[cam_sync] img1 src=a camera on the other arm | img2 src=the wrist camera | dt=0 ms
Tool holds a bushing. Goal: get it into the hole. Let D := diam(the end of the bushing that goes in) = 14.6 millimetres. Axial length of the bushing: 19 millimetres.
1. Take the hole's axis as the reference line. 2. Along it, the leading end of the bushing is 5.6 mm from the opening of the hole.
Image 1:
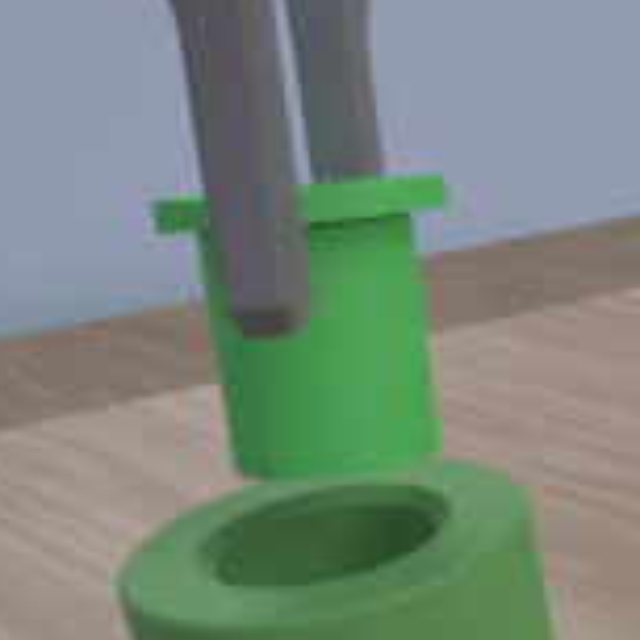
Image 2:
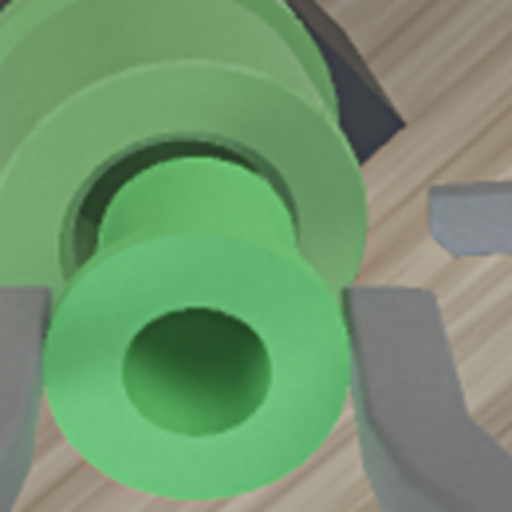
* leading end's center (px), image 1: (338, 458)
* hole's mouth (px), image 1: (323, 532)
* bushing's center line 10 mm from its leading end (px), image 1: (317, 316)
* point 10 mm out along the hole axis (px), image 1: (291, 402)
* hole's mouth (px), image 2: (180, 243)
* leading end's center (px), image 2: (196, 248)
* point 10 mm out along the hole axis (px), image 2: (202, 306)
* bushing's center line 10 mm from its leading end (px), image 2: (196, 310)
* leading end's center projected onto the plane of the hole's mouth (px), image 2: (184, 215)
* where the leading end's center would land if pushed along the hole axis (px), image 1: (355, 530)

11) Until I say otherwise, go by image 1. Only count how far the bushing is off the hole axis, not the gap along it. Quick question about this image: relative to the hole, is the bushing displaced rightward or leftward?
It's displaced rightward.

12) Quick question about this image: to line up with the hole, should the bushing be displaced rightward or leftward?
It should be displaced leftward.

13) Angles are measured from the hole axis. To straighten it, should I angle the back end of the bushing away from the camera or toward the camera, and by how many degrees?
Toward the camera, 9 degrees

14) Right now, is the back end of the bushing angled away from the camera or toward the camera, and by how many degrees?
Away from the camera, 9 degrees

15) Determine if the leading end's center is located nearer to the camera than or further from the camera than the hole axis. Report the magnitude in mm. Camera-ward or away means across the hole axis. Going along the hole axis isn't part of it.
1 mm nearer

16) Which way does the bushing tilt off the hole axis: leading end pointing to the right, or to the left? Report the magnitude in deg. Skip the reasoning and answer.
5 degrees left

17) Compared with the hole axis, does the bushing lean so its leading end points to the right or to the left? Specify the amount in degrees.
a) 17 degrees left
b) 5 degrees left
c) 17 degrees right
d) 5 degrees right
b

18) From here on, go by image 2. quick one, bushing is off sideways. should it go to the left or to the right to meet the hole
to the left

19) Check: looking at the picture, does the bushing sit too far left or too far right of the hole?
Too far right
